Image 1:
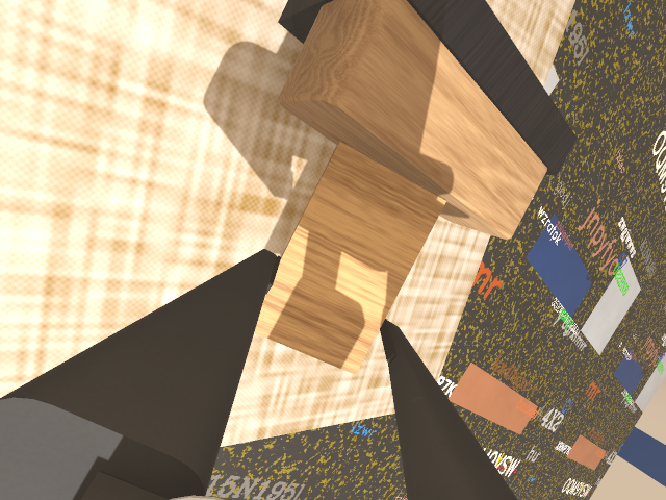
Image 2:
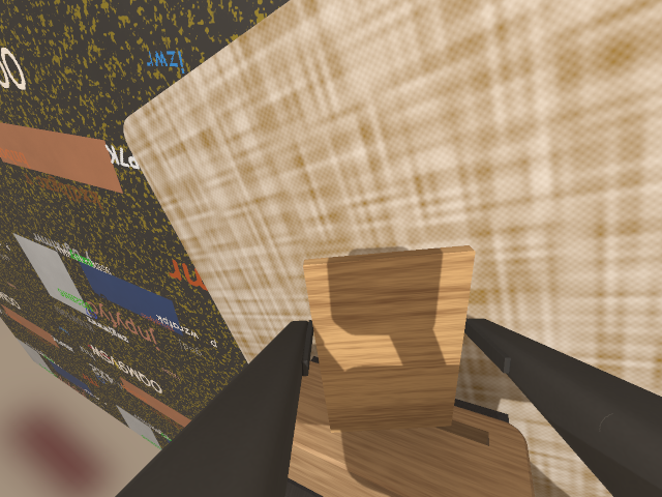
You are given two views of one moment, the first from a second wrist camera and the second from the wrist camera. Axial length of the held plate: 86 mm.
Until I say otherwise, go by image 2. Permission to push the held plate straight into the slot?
No. Roll the held plate 24° clockwise, as seen from its rear end. Move the held plate 13.5 mm right and 6.7 mm to the far side. Then guide it straight in.
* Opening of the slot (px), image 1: [361, 155]
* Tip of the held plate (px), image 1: [393, 172]
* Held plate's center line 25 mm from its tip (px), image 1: [366, 225]
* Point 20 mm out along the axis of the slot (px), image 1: [340, 198]
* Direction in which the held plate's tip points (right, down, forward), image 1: [0.45, -0.89, -0.06]
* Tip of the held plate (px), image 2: [389, 424]
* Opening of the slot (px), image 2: [420, 415]
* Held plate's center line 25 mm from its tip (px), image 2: [388, 386]
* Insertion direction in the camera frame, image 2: [0.11, 0.89, 0.44]
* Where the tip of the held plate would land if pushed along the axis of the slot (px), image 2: [389, 425]
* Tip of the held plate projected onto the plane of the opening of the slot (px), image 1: [394, 171]
